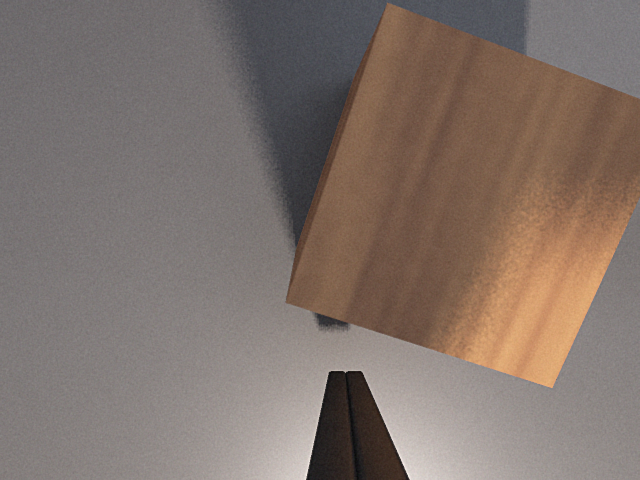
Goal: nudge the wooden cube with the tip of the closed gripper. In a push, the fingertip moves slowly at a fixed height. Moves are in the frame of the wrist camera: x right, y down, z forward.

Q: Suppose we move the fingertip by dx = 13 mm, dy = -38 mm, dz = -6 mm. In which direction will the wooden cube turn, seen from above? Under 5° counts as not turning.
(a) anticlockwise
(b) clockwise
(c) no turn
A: c

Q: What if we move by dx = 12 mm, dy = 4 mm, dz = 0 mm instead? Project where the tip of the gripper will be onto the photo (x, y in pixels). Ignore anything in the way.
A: [385, 395]

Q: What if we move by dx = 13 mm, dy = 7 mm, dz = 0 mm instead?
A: [388, 408]
